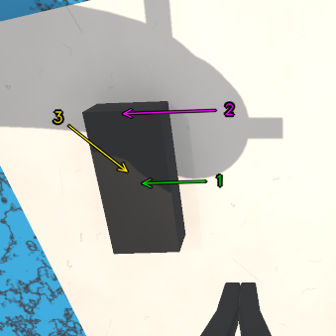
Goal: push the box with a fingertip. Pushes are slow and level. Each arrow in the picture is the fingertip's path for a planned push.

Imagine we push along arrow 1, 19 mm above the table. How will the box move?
It slides along with almost no turn.
